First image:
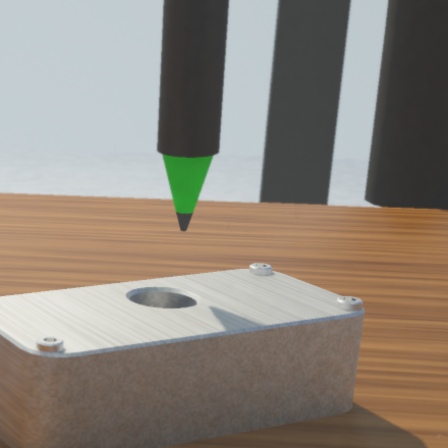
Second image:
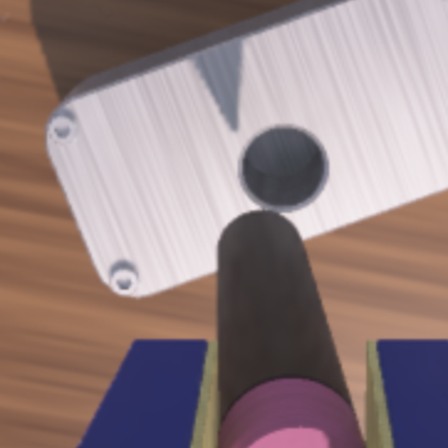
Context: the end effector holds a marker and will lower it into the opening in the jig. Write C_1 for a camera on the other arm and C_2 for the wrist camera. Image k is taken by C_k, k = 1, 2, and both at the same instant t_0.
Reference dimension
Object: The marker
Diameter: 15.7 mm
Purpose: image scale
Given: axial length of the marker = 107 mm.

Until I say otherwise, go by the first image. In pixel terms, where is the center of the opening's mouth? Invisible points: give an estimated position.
[163, 297]
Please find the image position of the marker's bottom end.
[183, 230]
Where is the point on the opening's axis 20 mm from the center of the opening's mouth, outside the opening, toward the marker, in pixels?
[168, 222]
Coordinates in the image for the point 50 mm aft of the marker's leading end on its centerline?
[194, 35]
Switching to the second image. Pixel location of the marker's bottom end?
[255, 223]
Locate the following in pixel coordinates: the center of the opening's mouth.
[283, 168]
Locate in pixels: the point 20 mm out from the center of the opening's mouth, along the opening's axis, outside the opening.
[286, 194]
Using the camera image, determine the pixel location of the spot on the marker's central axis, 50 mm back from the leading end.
[268, 305]
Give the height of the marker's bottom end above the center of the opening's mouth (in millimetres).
16 mm
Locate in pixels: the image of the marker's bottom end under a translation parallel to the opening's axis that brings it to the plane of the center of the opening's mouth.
[255, 200]
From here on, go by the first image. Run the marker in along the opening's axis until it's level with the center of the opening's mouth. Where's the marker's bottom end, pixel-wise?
[179, 289]
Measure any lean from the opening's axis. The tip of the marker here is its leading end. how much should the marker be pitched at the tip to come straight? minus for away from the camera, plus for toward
+4°
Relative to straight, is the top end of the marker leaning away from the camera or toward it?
It leans 4 degrees toward the camera.
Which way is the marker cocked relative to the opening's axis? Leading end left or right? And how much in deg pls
Right, 1 degree
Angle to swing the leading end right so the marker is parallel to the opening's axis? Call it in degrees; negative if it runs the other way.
-1
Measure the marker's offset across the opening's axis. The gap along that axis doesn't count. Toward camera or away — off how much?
8 mm away from the camera.
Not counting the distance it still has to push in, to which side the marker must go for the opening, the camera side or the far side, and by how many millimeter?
To the camera side, 8 mm.
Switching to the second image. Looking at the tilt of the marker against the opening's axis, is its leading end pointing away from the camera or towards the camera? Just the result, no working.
Away
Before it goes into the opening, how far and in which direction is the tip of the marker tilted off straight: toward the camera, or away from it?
3° away from the camera
